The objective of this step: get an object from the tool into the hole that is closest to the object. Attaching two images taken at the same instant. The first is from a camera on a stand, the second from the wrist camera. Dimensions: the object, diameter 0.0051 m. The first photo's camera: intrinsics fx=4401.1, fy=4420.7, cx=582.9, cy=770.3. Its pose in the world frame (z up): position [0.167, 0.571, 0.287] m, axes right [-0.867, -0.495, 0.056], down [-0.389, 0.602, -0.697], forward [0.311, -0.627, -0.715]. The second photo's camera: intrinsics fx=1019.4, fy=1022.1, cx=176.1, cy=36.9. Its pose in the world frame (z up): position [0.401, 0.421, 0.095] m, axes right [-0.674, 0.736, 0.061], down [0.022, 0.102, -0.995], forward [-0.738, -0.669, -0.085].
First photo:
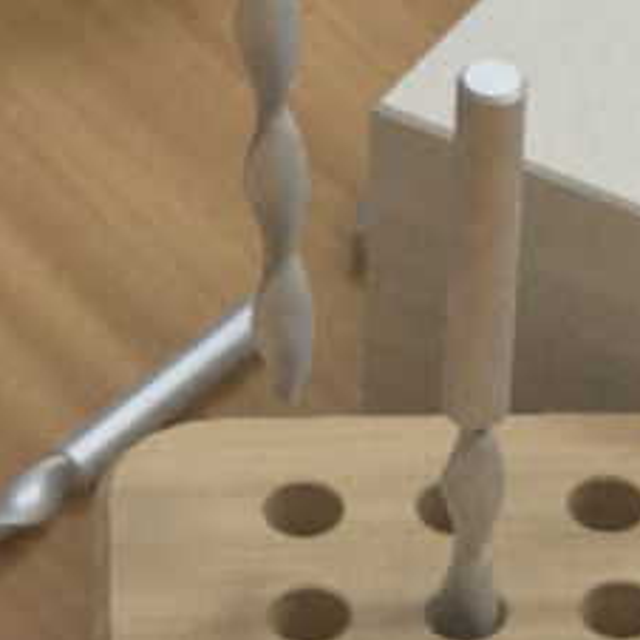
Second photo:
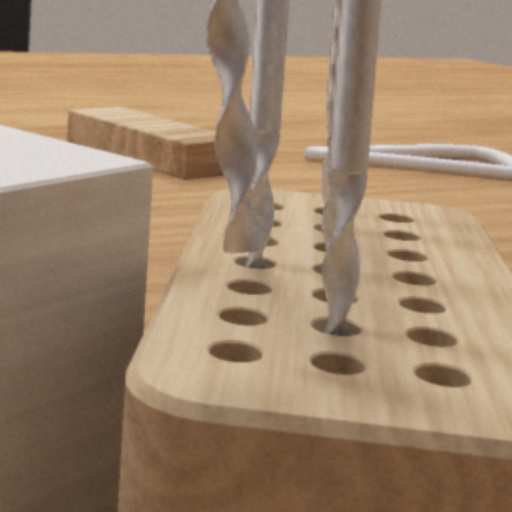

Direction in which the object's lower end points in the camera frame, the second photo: [0.08, 0.99, 0.11]
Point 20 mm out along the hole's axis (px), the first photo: (305, 315)
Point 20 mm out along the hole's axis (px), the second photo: (246, 189)
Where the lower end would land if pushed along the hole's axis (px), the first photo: (284, 510)
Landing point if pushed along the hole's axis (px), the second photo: (237, 355)
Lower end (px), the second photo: (244, 249)
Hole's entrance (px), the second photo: (235, 351)
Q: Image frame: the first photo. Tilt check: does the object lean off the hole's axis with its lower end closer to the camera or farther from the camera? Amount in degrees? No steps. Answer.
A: 8° closer
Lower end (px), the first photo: (285, 387)
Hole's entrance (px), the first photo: (302, 507)
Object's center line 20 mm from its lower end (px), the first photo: (274, 163)
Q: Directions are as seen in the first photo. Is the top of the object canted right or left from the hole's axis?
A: Left
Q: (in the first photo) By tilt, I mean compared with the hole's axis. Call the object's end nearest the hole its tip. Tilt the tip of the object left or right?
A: Left
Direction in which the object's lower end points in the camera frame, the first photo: [0.00, 0.79, 0.61]
